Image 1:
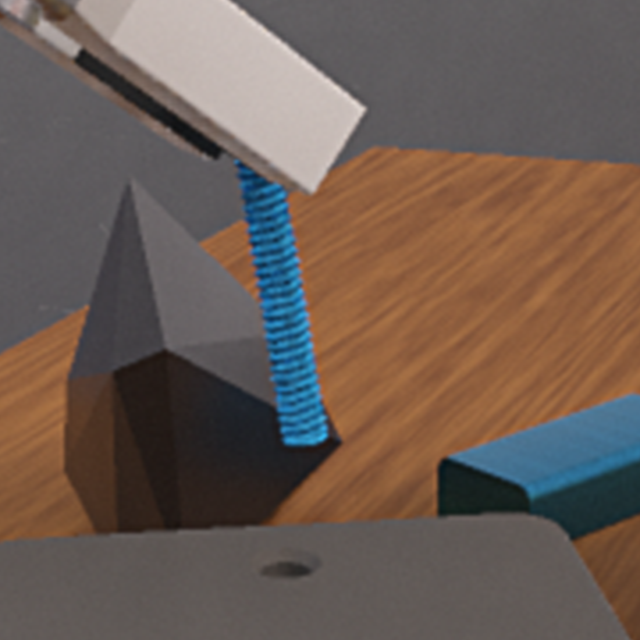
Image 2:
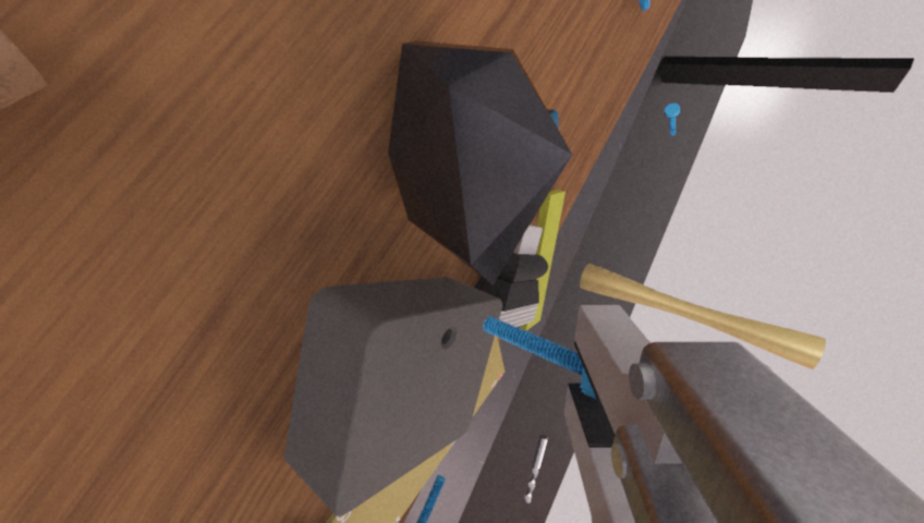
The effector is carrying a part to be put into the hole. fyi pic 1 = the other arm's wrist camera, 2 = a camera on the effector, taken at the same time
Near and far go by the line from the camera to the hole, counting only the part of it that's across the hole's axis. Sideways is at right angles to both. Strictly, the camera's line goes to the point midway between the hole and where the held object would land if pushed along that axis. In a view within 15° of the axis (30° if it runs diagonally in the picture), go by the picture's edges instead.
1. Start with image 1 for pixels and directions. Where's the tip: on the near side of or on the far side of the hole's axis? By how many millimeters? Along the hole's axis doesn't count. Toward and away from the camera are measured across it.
far side, 8.9 mm

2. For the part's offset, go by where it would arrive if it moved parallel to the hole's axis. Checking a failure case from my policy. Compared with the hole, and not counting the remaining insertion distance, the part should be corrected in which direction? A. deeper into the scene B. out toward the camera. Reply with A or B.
B

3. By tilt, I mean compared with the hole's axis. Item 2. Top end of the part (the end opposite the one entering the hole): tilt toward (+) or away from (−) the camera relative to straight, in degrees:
-4°

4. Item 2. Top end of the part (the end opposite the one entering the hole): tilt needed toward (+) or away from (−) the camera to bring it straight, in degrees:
4°

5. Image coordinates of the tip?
[305, 439]

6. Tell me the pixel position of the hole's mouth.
[285, 563]

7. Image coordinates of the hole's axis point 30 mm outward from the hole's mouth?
[282, 283]

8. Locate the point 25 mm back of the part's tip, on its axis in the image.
[266, 206]

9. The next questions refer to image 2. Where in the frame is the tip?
[488, 323]

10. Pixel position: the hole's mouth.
[449, 338]

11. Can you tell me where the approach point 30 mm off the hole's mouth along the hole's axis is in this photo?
[533, 383]

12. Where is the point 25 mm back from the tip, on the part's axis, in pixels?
[560, 355]

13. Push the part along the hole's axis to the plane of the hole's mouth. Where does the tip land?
[461, 311]

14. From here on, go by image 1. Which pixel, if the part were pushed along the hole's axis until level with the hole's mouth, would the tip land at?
[306, 528]
